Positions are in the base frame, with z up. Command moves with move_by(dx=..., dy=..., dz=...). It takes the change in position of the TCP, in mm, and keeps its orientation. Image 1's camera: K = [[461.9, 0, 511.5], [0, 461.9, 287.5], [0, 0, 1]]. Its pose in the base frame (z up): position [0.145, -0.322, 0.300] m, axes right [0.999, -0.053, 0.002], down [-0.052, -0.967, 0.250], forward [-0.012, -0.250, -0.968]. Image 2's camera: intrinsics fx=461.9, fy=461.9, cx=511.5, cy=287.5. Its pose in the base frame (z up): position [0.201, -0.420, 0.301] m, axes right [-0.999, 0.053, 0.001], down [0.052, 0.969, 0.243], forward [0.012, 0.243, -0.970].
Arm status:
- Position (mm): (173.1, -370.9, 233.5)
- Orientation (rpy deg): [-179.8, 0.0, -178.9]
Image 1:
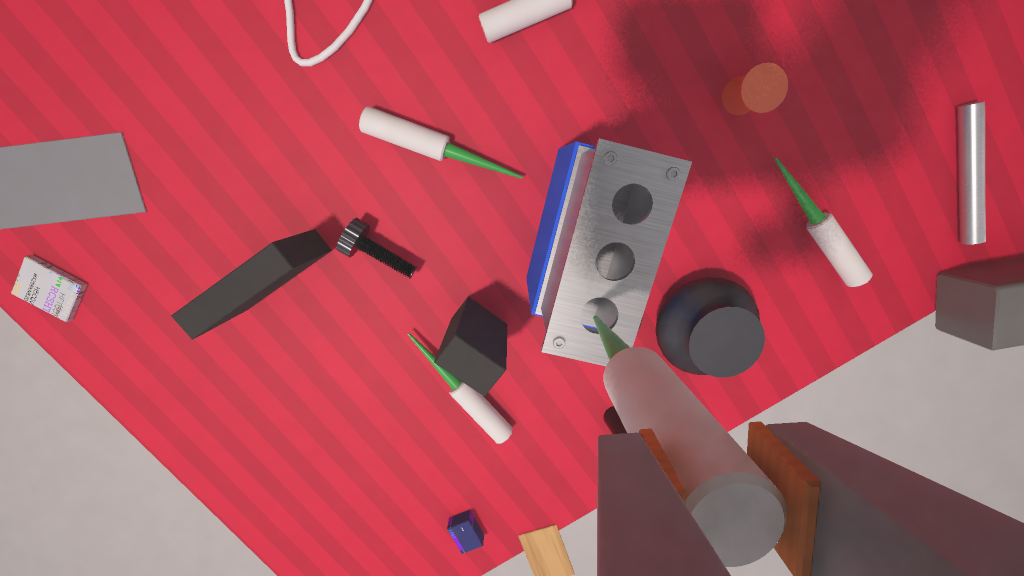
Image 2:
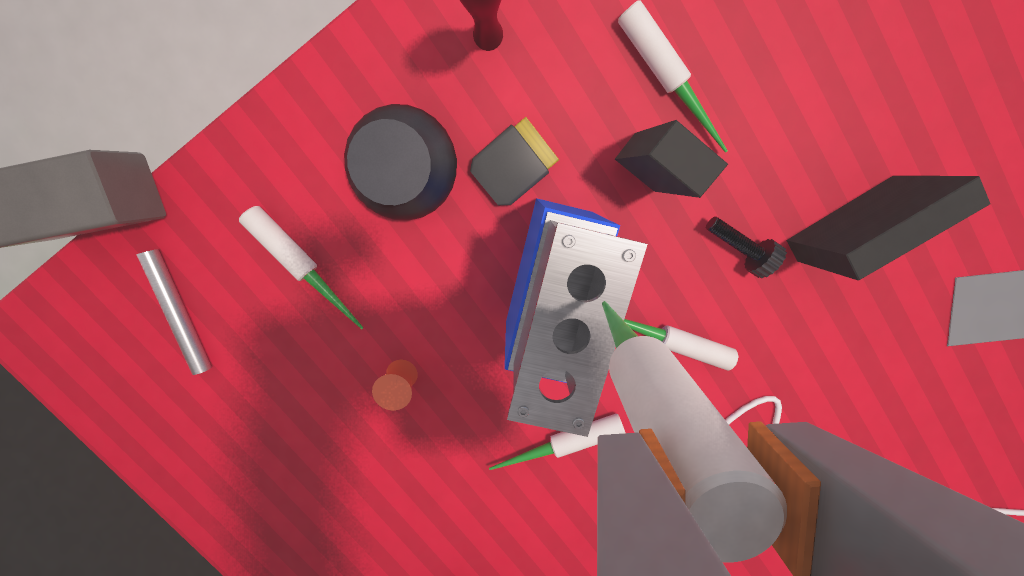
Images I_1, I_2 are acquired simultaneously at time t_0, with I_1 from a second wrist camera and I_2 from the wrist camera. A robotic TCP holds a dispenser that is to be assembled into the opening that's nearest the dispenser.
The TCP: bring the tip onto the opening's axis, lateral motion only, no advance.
move_by(dx=3.9, dy=-4.0, dz=0.0)
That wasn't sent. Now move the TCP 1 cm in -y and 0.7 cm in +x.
move_by(dx=7.0, dy=-10.0, dz=0.0)
